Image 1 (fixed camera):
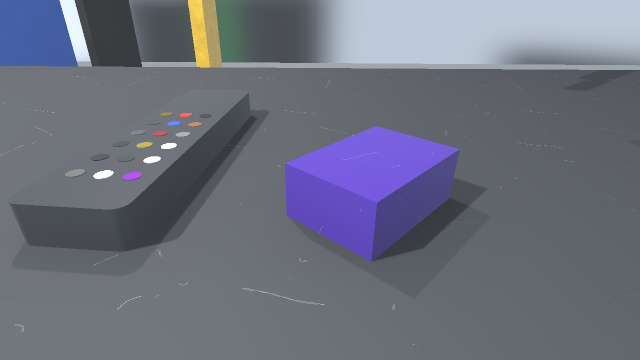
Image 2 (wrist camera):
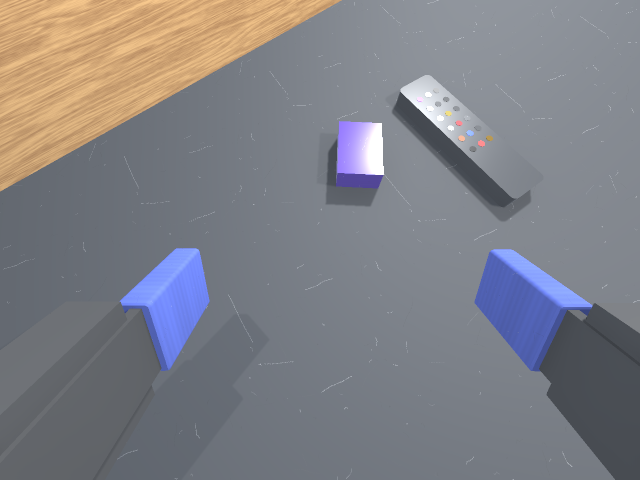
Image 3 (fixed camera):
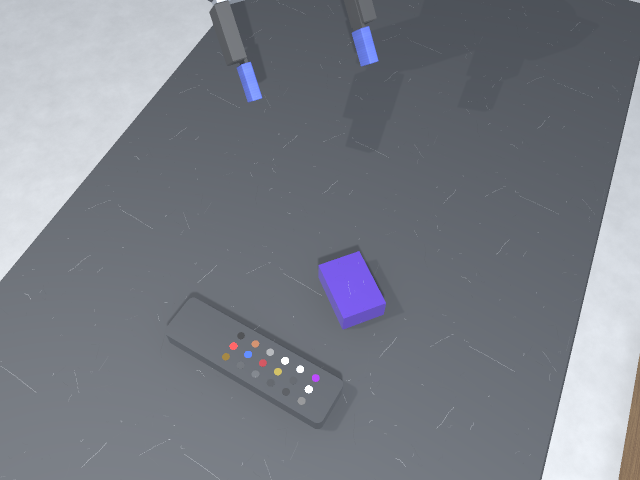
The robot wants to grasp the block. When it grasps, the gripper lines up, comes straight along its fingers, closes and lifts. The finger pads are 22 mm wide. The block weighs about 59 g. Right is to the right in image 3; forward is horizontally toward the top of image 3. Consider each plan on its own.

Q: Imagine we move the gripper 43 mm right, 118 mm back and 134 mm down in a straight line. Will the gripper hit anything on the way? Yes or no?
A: Yes

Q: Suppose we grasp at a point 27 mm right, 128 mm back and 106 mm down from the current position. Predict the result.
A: The fingers miss it, and close on air.

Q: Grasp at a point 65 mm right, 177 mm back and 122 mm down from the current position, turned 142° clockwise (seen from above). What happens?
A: It slips out as the fingers close.

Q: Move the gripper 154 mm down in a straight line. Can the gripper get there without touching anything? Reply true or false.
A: false

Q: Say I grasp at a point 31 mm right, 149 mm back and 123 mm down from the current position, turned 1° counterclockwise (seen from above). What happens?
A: It's held firmly, and lifts cleanly.
